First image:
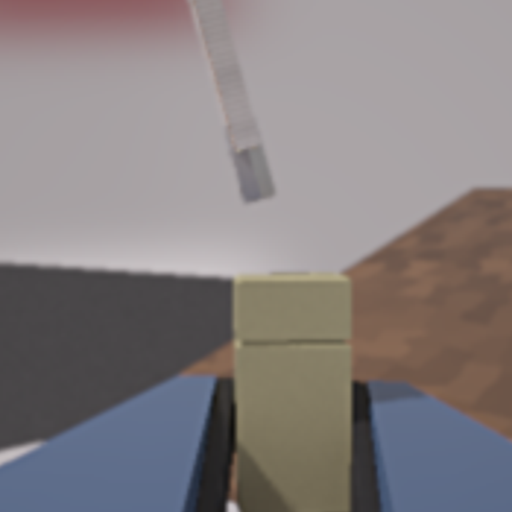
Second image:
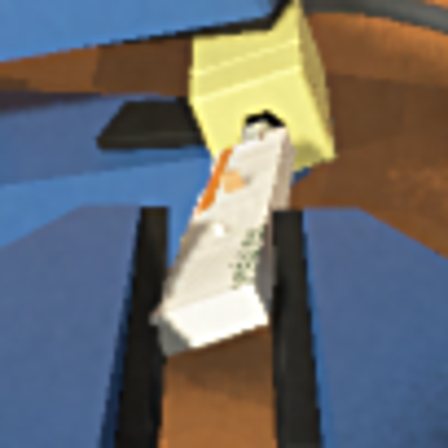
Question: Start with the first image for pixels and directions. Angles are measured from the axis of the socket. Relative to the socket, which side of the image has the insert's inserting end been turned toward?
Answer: Right
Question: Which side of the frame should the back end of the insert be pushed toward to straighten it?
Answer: Right
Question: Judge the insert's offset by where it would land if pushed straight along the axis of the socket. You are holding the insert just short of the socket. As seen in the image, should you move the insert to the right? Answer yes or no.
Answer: Yes
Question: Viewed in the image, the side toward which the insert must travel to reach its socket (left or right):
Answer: Right
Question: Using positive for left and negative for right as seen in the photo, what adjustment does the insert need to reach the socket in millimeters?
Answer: -2.9 mm
